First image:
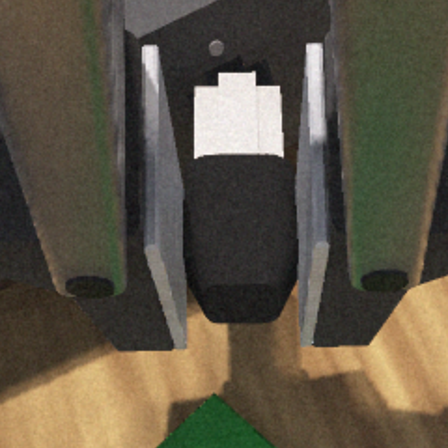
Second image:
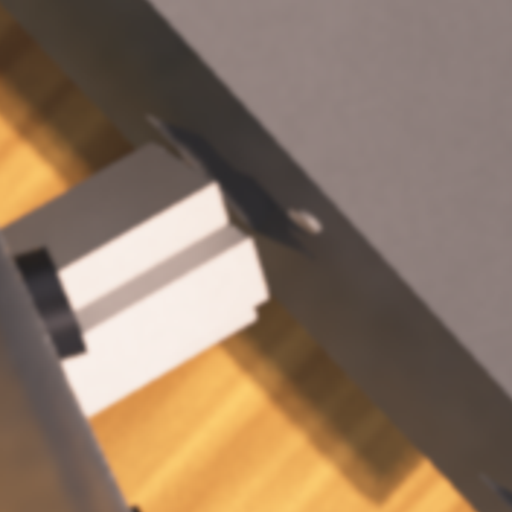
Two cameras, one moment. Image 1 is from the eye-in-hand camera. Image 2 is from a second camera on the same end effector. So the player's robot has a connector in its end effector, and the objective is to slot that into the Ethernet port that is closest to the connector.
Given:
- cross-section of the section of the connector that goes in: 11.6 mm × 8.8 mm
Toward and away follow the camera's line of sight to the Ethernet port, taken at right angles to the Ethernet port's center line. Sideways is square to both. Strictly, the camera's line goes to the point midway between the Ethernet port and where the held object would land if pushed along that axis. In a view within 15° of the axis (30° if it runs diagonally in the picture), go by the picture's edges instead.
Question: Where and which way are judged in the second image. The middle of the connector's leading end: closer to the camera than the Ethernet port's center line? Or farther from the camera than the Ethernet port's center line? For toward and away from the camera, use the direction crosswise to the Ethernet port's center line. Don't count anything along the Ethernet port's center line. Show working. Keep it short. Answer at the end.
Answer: The second image: tip at (206, 228), Ethernet port at (229, 185)
The first image: tip at (238, 104), Ethernet port at (233, 97)
Let g be the gap along the axis, d the offset away from the second image's camera, and s the offset to the right in the second image
s ≈ 0.8 mm
In the second image it looks 3.2 mm out along the axis: 0.98 g + 0.22 d = 3.2
In the first image it looks 1.1 mm out along the axis: 0.65 g + 0.68 d - 0.34 s = 1.1
Solving: g = 3.6 mm, d = -1.4 mm
Answer: closer

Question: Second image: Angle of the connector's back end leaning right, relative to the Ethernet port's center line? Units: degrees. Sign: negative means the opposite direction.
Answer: -14

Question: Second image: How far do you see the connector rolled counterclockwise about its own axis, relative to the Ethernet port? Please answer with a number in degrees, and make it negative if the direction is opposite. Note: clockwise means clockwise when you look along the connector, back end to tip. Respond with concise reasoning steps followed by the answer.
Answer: Across its tip, its midline runs from (185, 160) to (226, 292)
Matched to the Ethernet port, that would run from (172, 153) to (239, 301)
So it's rolled about 14° clockwise
Answer: -14

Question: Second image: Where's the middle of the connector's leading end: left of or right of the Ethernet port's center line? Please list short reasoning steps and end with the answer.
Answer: Tip at (206, 228), Ethernet port at (229, 185)
Gap along the axis ≈ 3.6 mm
Pushed straight in, it lands at (241, 190)
Its miss has a component of 12.7 px right
Scale that way ≈ 15.94 px/mm
Offset = 12.7 / 15.94 = 0.8 mm
Answer: right

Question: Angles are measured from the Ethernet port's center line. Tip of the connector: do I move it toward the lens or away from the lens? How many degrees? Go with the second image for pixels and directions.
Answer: Toward the lens, 11°

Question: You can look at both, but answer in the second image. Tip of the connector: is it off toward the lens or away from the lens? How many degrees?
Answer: Away from the lens, 11°

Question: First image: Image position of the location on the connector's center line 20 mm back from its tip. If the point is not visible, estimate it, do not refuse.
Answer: (240, 215)

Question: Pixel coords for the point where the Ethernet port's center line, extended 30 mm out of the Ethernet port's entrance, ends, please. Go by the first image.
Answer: (306, 244)

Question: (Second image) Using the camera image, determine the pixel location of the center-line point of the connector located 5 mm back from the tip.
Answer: (144, 263)

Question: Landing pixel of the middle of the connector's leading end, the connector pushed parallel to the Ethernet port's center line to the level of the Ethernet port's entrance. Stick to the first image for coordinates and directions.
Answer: (230, 88)
